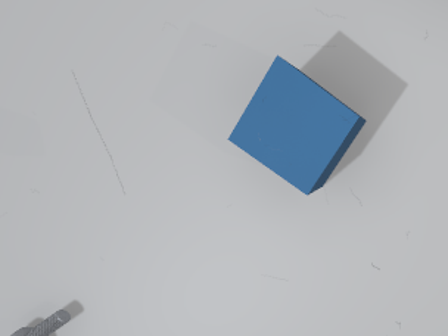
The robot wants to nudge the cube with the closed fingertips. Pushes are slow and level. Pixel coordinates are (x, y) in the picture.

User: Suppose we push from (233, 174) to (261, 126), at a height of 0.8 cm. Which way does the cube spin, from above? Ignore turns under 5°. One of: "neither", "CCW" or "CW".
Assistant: CW
